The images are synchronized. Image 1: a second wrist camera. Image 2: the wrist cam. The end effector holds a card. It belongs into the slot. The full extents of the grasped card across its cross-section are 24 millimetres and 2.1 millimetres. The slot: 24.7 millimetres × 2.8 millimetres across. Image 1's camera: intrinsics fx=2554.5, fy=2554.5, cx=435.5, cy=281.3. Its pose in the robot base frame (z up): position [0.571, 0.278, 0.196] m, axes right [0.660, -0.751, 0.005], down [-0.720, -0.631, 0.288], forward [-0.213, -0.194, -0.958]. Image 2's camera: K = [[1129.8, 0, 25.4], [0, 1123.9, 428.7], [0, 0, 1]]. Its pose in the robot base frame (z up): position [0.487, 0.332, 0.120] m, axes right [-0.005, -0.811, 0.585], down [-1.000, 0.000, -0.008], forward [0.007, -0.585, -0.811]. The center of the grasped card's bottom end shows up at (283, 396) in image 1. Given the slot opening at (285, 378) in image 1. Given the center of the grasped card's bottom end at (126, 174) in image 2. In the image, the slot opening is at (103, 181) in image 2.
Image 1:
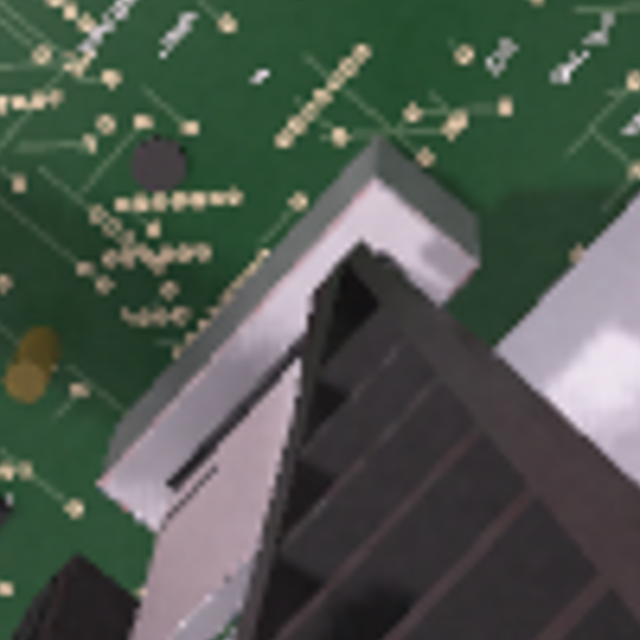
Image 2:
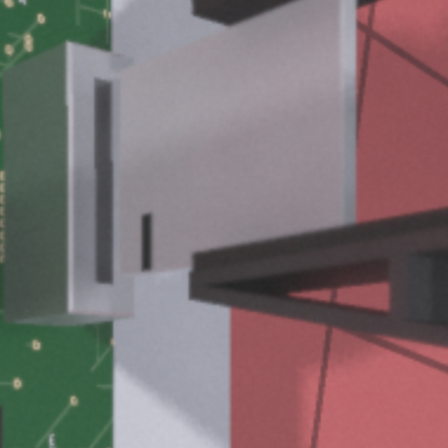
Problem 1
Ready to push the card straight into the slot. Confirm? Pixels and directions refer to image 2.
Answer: Yes. It's lined up and straight, so push it straight in.
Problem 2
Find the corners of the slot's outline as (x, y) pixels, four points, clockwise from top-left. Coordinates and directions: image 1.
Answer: (380, 247), (408, 270), (193, 506), (165, 483)
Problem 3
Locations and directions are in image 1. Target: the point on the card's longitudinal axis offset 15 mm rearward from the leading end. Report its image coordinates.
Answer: (270, 471)
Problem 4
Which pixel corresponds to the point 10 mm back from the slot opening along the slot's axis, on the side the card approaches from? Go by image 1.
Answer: (278, 424)
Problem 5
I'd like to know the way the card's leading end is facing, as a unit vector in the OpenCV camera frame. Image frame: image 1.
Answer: [0.00, -0.29, 0.96]
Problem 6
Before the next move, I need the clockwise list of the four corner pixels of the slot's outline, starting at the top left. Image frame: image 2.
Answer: (94, 77), (112, 81), (113, 284), (95, 282)
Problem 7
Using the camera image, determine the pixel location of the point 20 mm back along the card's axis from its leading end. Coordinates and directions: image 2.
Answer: (254, 138)
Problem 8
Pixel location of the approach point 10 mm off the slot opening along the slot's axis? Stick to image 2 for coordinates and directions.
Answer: (160, 165)
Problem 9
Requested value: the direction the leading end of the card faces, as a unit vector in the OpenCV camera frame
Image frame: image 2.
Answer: [-0.59, 0.00, 0.81]
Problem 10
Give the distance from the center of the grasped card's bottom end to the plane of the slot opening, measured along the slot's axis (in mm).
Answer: 4.1
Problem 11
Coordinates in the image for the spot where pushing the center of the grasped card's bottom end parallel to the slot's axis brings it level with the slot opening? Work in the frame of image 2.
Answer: (103, 180)
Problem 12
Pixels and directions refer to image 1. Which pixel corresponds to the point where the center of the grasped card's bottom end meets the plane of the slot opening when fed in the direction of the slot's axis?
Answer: (286, 377)
